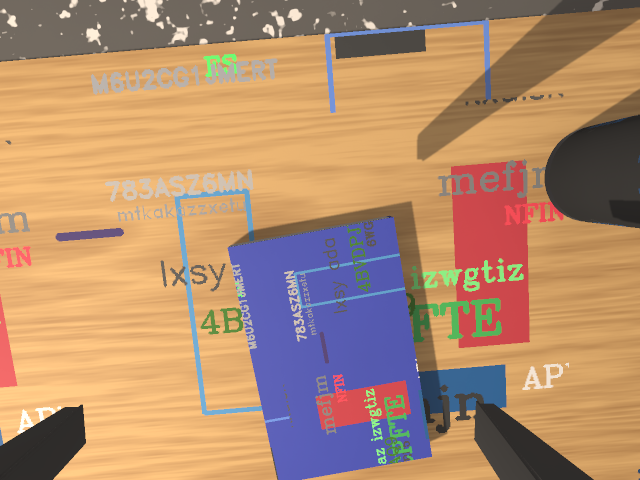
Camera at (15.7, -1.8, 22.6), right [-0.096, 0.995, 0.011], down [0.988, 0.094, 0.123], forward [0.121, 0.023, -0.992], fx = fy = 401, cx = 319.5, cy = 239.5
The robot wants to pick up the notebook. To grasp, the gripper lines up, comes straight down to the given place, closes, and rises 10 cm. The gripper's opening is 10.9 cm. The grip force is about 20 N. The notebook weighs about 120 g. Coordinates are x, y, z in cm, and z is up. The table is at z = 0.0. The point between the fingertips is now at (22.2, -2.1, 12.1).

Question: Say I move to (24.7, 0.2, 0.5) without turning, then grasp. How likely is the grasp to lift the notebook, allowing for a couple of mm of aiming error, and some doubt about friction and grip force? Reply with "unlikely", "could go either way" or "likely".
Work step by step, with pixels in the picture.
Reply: Open fingertips: (239, 351) and (428, 349)
Their height above the table: 0.5 cm
Way in: clear.
The fingers overlap it by 0.7 cm from their tips.
Width at the pads: 9.3 cm
Once gripped, the pads press on it about 10° from head-on.
Weight: about 120 g
Center of mass: (333, 351), 0.2 cm horizontally from the middle of where it's gripped
The pads can hold that.
Answer: likely

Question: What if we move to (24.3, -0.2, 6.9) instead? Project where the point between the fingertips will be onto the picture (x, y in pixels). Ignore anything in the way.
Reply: (333, 402)

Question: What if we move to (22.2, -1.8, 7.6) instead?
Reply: (297, 356)

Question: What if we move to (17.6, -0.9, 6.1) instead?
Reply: (332, 237)

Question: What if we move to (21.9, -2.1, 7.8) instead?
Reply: (291, 351)
